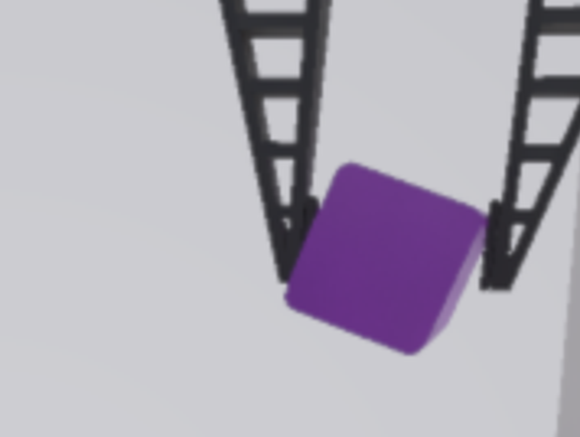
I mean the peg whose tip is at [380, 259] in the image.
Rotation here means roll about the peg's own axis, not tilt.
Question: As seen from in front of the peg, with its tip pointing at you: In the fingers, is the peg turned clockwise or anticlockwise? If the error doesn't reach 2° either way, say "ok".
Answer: Clockwise
